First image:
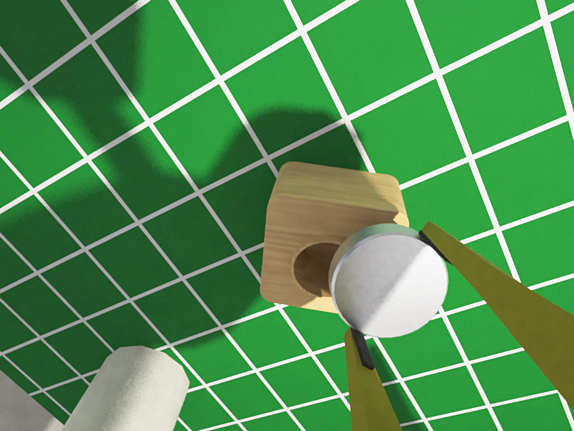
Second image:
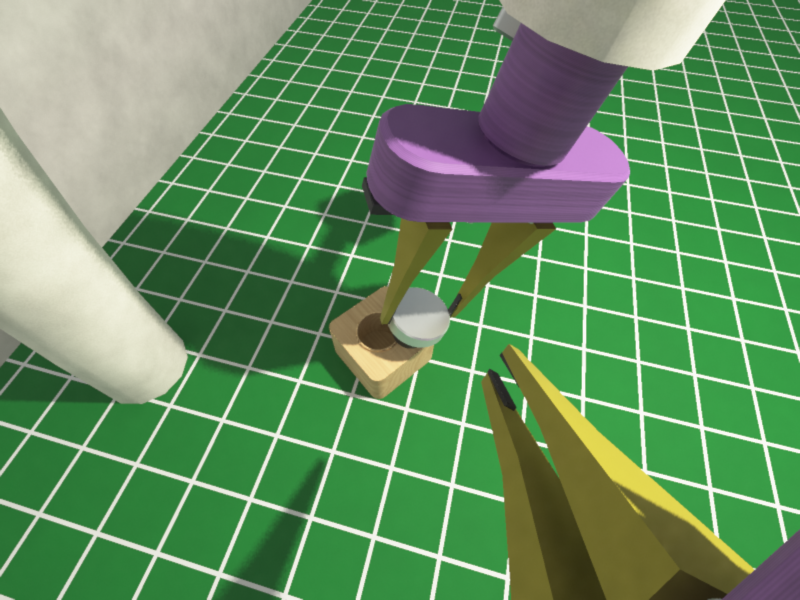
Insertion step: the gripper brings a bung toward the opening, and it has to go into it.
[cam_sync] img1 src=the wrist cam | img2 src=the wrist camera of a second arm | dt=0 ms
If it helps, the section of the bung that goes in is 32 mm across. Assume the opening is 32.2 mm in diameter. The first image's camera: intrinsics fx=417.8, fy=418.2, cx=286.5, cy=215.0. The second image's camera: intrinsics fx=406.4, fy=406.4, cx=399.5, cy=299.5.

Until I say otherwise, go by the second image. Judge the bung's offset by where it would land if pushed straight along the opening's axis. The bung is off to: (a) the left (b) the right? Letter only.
b

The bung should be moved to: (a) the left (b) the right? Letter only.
a

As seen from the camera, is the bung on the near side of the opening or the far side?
near

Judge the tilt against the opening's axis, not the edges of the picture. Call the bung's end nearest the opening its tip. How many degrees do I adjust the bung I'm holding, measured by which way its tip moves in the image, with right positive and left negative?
15°

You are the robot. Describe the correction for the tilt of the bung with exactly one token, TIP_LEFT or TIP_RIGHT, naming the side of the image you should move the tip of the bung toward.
TIP_RIGHT

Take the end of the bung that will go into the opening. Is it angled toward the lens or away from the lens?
Toward the lens

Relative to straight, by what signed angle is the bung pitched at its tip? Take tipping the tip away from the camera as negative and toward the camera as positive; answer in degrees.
+3°
